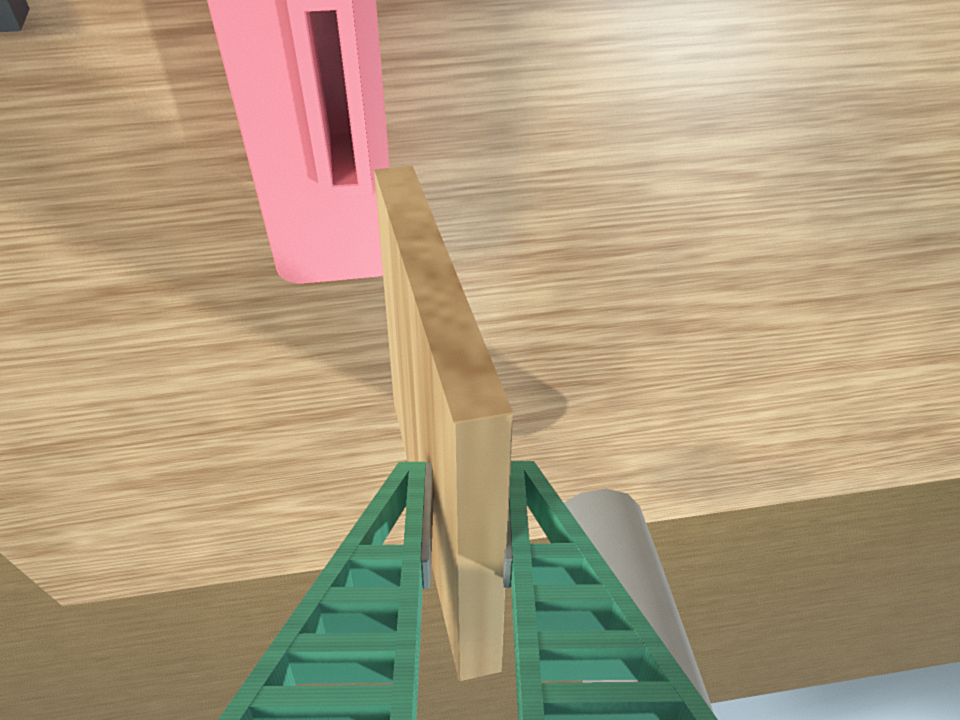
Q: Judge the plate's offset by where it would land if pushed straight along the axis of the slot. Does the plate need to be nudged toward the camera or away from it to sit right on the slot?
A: Away from it
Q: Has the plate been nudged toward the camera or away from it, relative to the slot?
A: Toward it
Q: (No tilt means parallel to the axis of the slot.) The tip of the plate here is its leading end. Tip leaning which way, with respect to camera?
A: Away from the camera.
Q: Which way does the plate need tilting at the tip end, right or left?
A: Right
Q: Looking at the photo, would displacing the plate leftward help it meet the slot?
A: Yes
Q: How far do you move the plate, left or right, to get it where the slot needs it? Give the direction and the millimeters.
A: 11.8 mm left
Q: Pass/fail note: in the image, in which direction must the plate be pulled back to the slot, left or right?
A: Left
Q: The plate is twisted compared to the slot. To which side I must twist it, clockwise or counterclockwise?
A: Counterclockwise
